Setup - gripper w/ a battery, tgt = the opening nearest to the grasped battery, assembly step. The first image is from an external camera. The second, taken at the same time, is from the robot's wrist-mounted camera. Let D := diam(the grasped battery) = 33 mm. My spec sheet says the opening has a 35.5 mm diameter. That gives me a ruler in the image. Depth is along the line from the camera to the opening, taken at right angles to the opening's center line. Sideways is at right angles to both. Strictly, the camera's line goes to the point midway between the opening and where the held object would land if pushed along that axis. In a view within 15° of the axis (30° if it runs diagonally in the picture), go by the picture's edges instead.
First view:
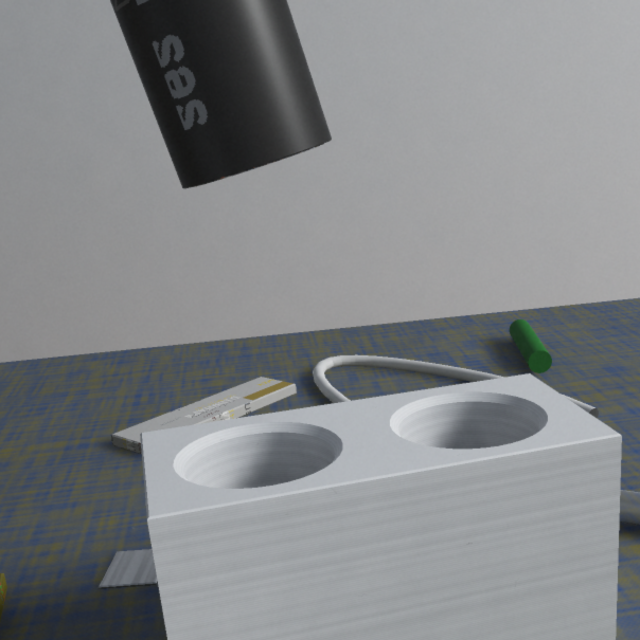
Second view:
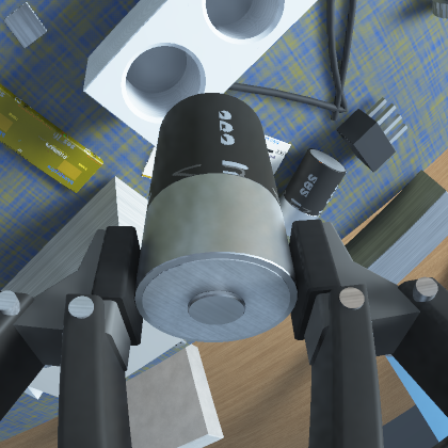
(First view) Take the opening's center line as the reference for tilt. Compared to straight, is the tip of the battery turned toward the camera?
Yes
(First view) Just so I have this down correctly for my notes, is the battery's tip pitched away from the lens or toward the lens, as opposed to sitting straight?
Toward
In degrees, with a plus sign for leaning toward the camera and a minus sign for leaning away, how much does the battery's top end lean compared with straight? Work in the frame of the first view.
-3°
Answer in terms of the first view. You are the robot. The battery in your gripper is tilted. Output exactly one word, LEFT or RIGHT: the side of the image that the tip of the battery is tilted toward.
RIGHT
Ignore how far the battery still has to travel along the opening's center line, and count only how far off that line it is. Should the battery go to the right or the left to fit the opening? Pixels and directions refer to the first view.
It should go to the left.
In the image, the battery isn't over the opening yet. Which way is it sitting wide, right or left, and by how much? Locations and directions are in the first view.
Right, 6.9 mm
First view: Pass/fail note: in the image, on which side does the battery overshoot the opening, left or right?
Right
